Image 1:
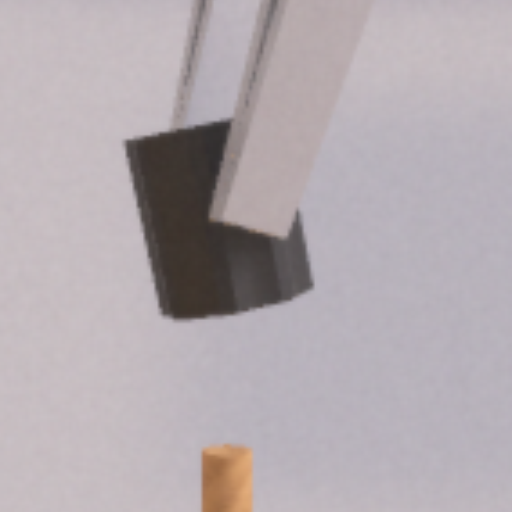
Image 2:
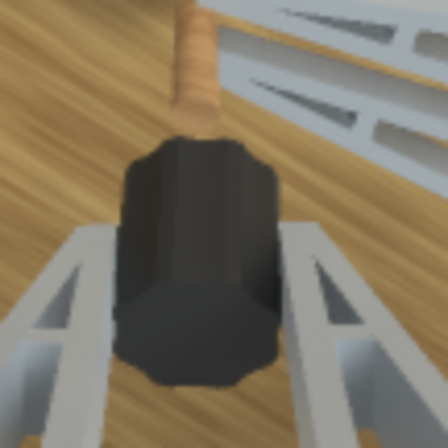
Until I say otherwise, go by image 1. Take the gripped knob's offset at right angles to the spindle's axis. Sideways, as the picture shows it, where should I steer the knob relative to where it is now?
Further left
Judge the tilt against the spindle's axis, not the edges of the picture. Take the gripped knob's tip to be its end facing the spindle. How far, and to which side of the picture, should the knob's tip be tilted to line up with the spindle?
11° to the left
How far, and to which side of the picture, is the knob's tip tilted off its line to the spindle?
11° to the right
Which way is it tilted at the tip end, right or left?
right
